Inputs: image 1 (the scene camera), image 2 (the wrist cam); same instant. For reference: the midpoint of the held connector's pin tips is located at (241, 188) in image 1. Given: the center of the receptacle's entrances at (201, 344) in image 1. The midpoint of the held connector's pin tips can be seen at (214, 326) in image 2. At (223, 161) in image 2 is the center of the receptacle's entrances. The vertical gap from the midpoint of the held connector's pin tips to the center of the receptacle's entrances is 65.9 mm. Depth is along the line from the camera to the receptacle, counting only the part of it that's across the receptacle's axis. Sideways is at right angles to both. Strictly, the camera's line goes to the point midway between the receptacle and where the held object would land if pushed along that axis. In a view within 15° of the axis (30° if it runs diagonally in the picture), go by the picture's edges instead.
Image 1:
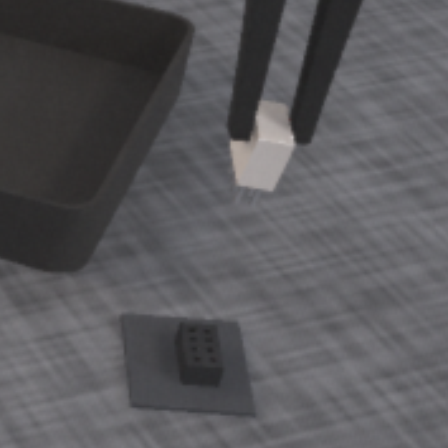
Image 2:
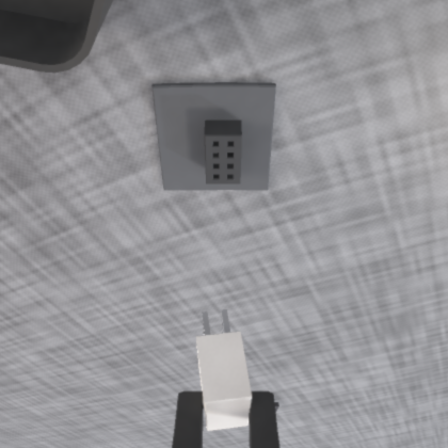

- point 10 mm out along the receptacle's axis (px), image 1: (208, 321)
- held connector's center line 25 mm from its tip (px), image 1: (271, 123)
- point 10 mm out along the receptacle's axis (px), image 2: (223, 180)
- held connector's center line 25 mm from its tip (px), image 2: (227, 412)
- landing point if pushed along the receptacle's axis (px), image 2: (217, 166)
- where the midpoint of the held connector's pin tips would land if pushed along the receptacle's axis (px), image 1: (196, 348)

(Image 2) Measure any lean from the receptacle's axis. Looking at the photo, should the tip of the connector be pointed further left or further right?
It should be pointed further right.

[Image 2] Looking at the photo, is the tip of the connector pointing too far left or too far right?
It's pointing too far left.

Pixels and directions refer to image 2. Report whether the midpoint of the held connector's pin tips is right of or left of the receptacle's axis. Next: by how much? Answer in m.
left, 0.0020 m

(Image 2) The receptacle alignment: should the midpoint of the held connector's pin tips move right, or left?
right

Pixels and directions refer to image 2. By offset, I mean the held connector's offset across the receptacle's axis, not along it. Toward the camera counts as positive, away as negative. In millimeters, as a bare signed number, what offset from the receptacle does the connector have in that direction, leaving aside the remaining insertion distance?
-2.4

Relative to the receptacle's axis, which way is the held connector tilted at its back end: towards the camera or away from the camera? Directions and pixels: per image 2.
away

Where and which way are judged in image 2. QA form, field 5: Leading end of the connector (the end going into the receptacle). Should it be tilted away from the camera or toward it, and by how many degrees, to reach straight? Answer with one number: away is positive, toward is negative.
2°
